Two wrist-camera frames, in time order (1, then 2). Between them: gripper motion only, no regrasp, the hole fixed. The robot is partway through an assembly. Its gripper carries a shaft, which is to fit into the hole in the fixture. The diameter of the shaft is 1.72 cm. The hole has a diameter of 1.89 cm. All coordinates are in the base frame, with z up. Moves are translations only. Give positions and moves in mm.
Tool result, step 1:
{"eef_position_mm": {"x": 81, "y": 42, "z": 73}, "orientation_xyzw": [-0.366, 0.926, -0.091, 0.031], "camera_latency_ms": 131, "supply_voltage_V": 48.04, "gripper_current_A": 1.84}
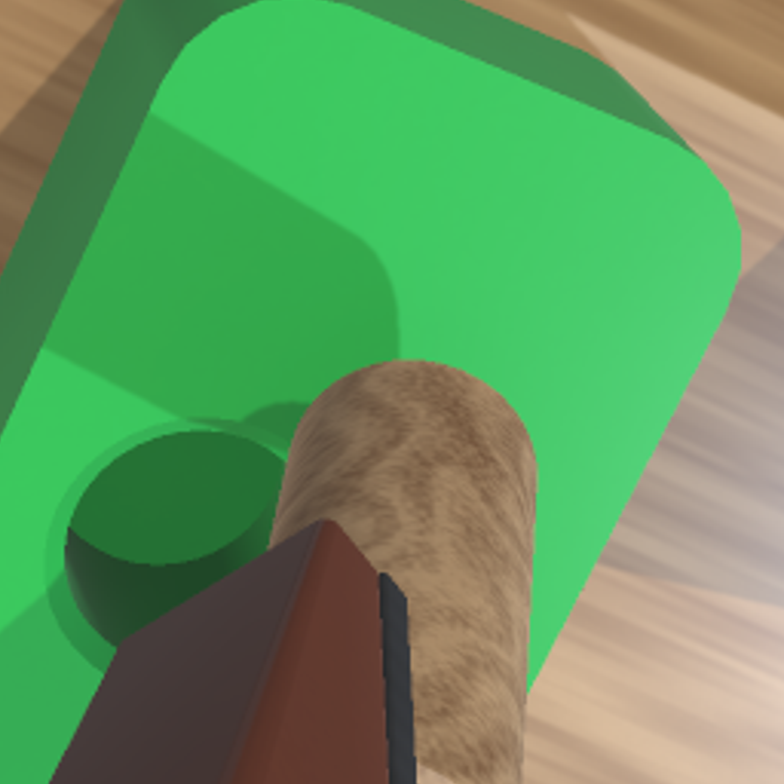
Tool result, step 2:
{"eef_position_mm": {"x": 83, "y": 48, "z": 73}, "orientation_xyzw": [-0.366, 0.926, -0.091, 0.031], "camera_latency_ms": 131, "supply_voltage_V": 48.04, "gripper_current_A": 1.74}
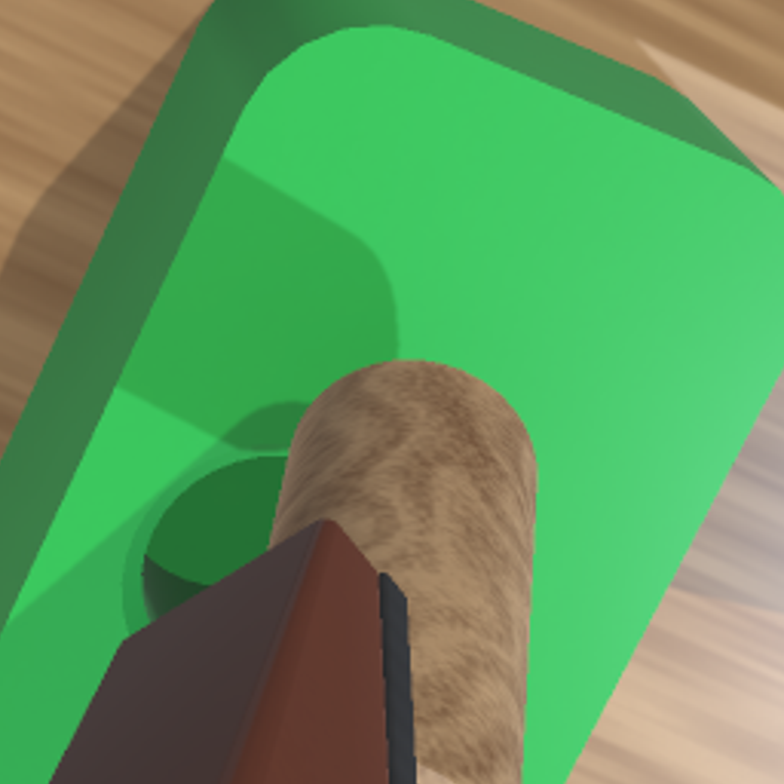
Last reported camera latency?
131 ms
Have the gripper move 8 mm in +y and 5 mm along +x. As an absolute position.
{"x": 88, "y": 56, "z": 73}
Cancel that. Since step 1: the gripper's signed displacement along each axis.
{"x": 2, "y": 6, "z": 0}
